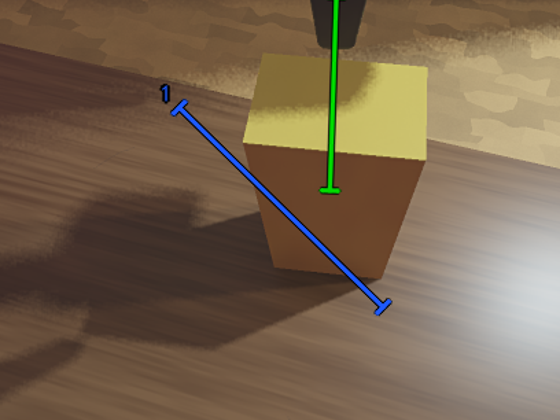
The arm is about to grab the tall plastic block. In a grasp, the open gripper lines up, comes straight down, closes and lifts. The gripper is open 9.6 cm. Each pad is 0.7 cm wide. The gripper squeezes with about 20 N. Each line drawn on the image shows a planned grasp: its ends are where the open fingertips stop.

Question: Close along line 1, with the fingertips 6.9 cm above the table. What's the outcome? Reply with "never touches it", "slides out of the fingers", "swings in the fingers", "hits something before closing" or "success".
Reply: slides out of the fingers
